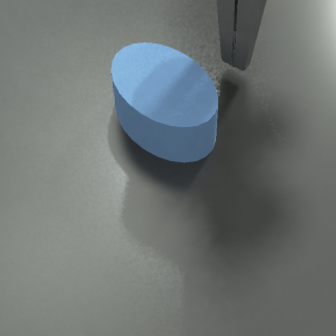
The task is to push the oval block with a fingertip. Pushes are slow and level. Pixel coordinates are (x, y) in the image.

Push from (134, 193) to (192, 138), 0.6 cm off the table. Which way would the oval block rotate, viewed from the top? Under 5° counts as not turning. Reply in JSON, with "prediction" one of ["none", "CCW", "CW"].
{"prediction": "CCW"}
